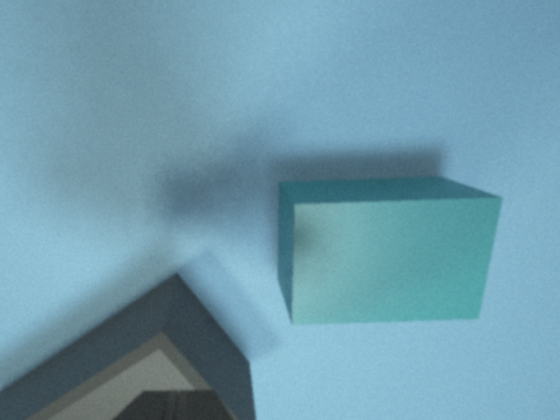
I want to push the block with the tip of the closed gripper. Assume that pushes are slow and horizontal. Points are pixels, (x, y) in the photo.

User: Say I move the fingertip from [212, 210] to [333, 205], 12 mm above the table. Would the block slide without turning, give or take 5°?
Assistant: No
